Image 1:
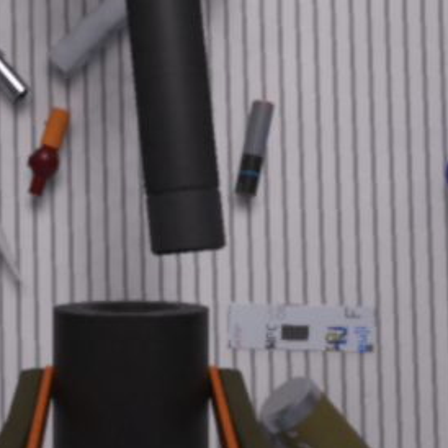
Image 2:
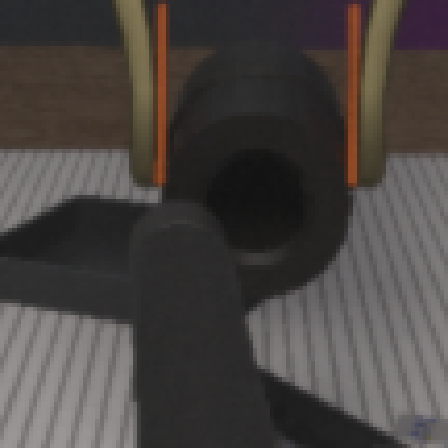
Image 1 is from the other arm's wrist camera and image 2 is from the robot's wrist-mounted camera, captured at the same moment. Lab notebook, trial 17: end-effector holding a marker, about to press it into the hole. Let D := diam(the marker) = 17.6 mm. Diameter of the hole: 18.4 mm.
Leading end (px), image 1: (188, 252)
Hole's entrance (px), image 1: (130, 307)
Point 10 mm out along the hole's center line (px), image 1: (130, 263)
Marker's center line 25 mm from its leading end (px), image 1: (177, 146)
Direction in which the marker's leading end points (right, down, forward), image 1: [0.10, 0.99, -0.01]
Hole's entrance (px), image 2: (255, 208)
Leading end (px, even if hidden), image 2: (177, 246)
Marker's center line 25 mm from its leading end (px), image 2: (184, 295)
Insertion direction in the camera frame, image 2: [0.04, -0.38, 0.92]
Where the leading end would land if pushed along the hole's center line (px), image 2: (181, 226)
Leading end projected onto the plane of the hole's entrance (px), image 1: (188, 305)
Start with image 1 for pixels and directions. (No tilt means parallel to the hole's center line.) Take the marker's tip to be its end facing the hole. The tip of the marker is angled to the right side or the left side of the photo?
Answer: It is angled to the right side.
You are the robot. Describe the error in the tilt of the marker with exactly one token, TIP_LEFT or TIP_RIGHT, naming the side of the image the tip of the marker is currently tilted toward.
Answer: TIP_RIGHT
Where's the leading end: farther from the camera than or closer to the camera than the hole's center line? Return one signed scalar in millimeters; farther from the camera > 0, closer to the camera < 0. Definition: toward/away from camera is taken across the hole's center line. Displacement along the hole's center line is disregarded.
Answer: 4.3
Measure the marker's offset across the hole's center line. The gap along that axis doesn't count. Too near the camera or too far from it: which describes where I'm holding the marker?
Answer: Too far from it.
